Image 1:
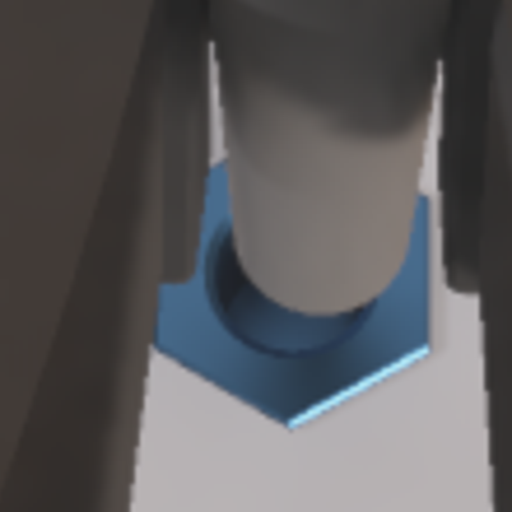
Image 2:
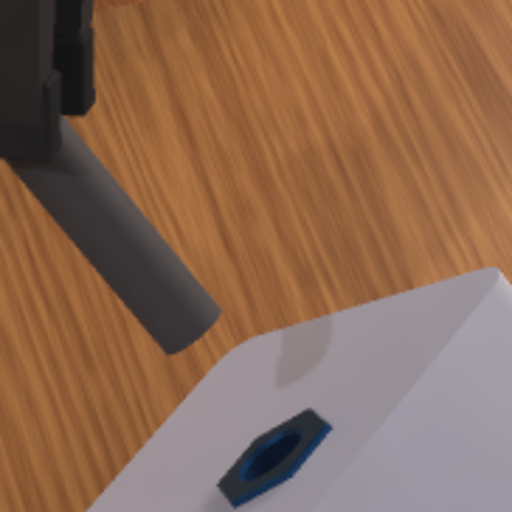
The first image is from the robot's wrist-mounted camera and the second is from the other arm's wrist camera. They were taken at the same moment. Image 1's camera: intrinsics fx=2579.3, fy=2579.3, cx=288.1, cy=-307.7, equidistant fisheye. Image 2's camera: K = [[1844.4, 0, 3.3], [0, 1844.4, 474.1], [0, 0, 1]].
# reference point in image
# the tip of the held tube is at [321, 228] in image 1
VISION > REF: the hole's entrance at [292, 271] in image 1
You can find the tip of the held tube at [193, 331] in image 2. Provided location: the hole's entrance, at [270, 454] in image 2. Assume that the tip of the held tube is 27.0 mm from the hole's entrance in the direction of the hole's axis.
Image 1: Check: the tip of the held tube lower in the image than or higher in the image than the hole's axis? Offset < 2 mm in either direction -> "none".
lower

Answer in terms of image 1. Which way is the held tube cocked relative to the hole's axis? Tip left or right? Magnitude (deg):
0°
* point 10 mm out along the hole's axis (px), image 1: [292, 244]
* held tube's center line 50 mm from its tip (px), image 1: [328, 15]
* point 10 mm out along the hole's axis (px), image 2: [237, 413]
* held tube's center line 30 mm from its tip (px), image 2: [88, 204]
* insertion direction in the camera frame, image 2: [0.64, 0.73, 0.24]
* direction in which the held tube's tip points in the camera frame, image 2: [0.64, 0.73, 0.24]
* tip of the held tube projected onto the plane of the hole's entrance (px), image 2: [284, 441]
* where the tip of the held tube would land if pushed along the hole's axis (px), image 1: [319, 303]
